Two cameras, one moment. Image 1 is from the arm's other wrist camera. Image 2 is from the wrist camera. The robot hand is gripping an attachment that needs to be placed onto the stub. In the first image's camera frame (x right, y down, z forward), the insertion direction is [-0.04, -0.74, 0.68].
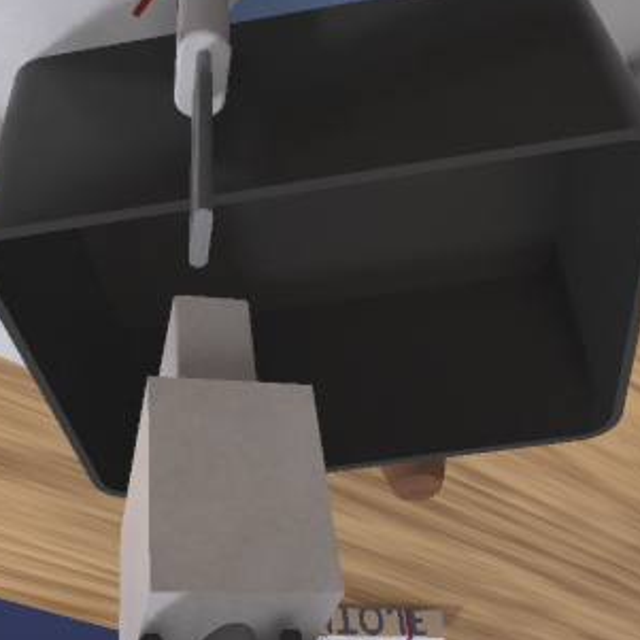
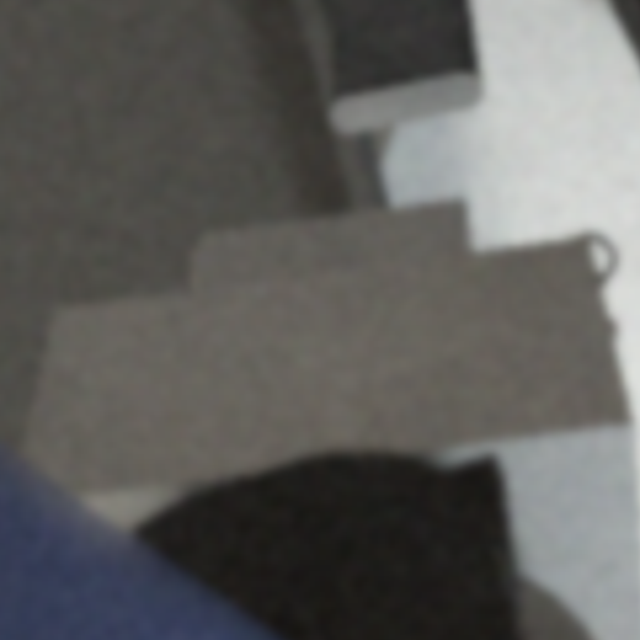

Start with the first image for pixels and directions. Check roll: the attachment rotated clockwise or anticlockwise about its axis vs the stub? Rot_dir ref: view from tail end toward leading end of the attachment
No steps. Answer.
clockwise
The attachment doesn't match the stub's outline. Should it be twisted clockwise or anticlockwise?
anticlockwise
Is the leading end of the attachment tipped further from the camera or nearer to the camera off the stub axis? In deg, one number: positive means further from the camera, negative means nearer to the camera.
-1
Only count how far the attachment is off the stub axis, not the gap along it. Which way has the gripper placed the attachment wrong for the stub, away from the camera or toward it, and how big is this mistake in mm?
Toward the camera, 5 mm.
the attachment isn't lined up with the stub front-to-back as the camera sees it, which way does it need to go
back, away from the camera
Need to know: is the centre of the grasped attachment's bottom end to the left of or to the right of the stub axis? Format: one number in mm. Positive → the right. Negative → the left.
0
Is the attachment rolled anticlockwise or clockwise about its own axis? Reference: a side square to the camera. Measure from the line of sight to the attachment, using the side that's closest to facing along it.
clockwise
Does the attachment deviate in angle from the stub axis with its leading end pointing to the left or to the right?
left
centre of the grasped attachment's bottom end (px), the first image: x=200, y=344
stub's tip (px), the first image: x=200, y=238
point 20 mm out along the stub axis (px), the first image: x=199, y=336
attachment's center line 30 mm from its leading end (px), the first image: x=213, y=556
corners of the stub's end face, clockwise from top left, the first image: x=194, y=208, x=213, y=210, x=206, y=267, x=188, y=265
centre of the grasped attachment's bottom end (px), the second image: x=340, y=278
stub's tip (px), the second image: x=407, y=103
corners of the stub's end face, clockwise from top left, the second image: x=328, y=101, x=479, y=70, x=485, y=106, x=336, y=136
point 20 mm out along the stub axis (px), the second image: x=415, y=218
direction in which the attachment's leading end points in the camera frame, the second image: [-0.01, -0.59, 0.81]
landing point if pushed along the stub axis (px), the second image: x=339, y=121
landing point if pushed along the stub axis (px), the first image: x=201, y=211
